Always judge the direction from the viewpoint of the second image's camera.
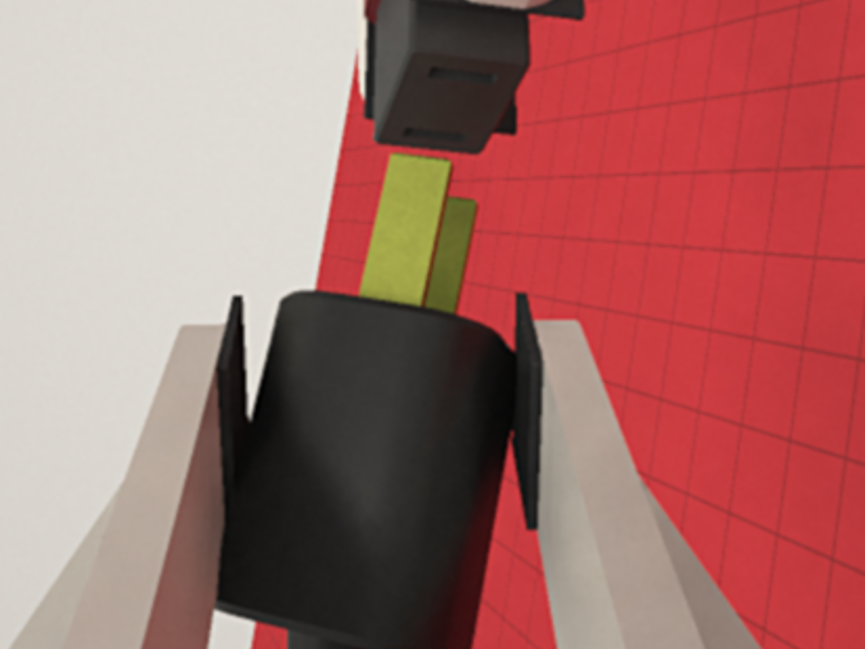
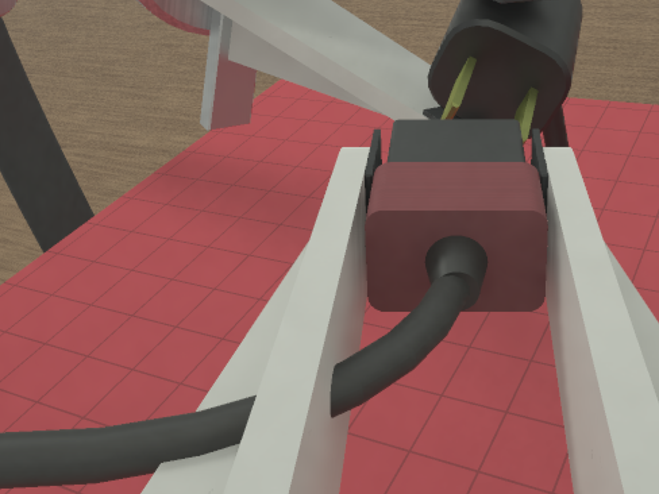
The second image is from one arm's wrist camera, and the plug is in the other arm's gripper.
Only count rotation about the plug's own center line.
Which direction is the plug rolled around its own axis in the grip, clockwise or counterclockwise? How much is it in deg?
Clockwise, 16 degrees
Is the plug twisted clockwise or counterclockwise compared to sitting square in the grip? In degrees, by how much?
Clockwise, 16 degrees
